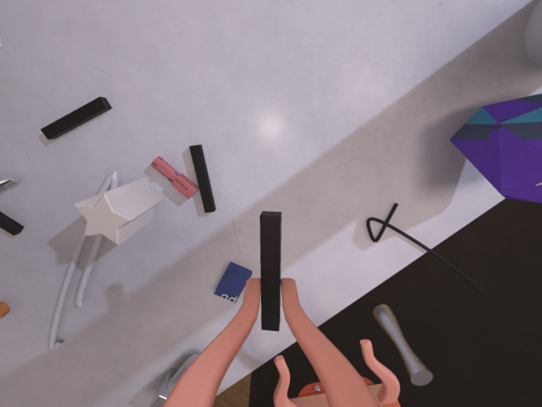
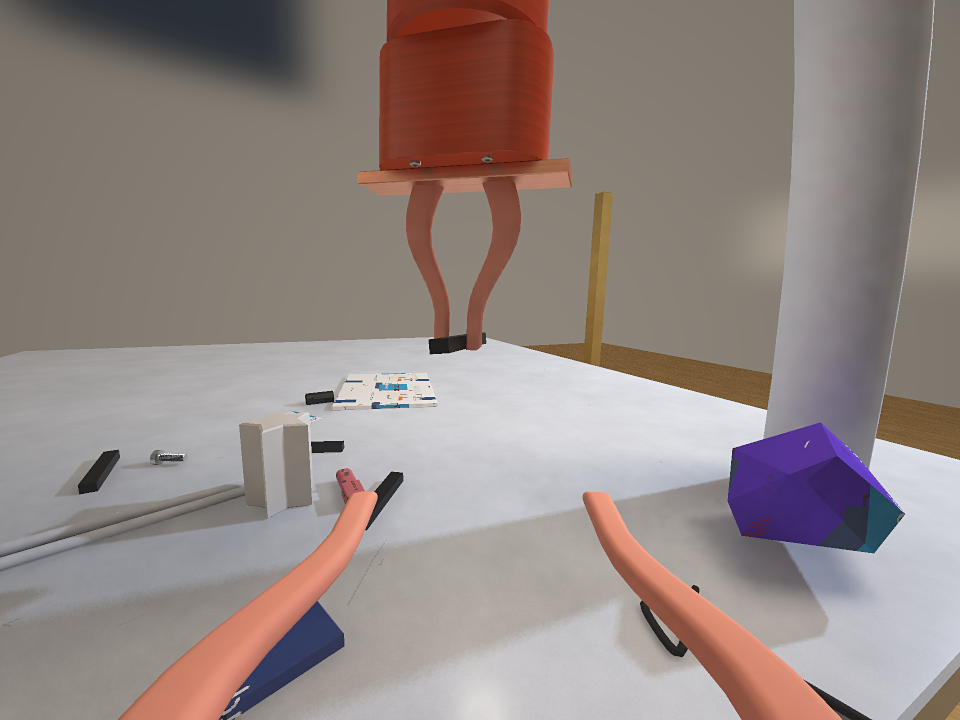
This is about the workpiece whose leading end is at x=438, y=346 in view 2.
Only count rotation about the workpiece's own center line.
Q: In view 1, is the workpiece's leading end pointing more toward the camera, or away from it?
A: Away

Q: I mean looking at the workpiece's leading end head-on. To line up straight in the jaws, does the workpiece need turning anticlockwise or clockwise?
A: Clockwise

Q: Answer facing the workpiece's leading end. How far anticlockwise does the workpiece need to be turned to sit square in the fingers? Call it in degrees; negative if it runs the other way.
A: -6.9

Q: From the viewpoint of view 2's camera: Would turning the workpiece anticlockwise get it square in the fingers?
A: No
